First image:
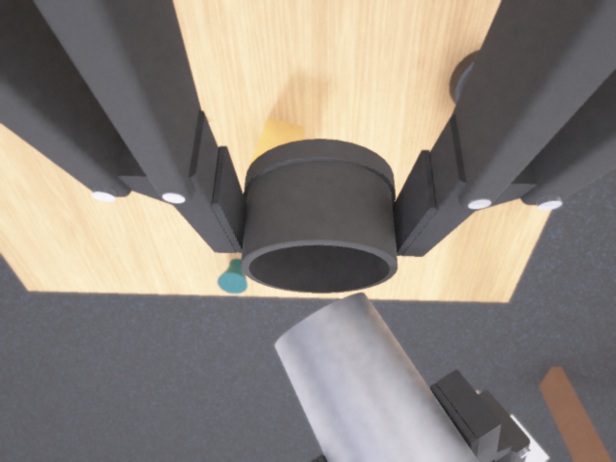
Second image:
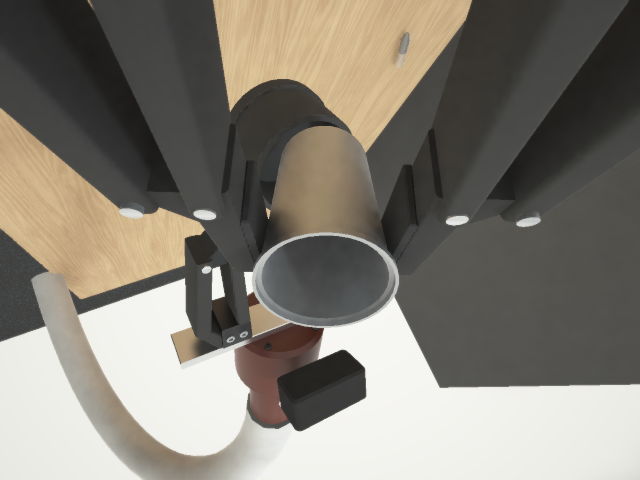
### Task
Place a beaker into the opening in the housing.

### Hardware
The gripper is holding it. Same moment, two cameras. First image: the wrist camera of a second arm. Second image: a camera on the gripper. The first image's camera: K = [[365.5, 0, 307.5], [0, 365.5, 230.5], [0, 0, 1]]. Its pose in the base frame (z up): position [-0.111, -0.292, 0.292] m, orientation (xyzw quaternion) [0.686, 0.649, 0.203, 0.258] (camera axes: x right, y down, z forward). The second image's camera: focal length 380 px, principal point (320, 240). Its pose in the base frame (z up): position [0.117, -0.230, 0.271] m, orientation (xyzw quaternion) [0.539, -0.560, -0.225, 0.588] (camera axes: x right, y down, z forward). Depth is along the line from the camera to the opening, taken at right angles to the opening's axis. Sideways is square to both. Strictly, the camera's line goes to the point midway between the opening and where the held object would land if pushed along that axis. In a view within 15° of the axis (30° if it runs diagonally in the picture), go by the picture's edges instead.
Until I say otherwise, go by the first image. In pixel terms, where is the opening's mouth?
(318, 272)
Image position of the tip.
(321, 320)
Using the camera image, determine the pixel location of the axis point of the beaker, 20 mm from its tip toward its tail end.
(352, 375)
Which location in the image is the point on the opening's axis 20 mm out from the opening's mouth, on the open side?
(318, 334)
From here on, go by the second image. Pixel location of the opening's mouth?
(307, 169)
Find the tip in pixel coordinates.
(323, 166)
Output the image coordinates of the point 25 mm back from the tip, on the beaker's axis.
(324, 204)
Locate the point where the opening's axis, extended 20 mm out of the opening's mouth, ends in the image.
(330, 195)
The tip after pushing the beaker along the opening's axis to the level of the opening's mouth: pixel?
(307, 149)
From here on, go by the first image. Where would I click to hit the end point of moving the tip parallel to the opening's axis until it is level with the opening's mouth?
(321, 282)
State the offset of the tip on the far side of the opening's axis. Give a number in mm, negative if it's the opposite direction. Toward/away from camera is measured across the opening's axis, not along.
+10.3
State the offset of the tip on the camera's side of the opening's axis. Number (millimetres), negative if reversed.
-10.3
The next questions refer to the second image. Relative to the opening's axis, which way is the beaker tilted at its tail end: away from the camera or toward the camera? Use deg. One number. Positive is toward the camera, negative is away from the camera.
+21
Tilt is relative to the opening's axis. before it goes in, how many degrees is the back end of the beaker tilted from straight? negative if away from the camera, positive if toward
+21°
